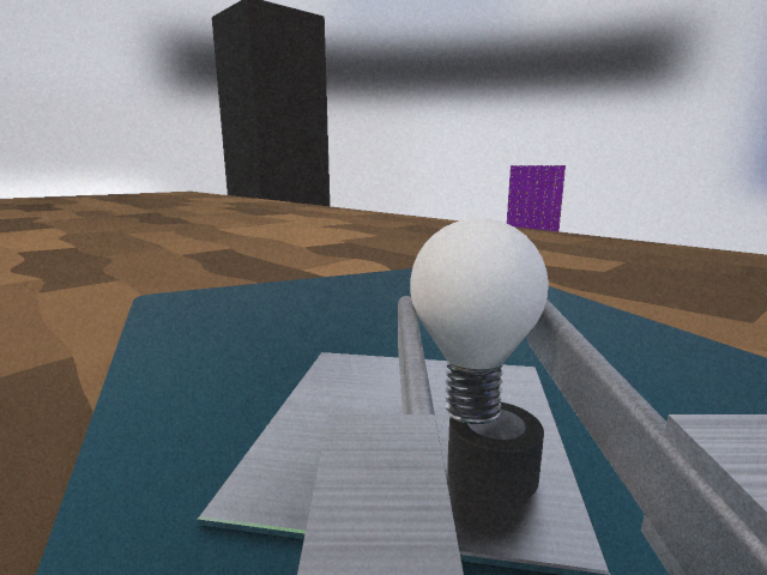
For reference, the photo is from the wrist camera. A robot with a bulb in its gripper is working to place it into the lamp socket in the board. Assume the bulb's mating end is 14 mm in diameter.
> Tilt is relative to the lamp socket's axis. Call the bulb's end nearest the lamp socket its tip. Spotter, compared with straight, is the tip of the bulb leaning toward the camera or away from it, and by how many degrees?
Toward the camera, 5°

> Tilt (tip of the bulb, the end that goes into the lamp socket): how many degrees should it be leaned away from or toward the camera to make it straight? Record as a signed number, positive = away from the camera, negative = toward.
5°

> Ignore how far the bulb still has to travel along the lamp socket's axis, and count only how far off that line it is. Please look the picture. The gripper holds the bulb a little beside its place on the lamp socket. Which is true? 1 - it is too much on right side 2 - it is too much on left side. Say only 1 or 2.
2

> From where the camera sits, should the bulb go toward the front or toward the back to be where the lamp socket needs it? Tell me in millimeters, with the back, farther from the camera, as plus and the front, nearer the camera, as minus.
+5 mm

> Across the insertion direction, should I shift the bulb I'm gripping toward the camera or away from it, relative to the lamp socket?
I should shift it away from the camera.
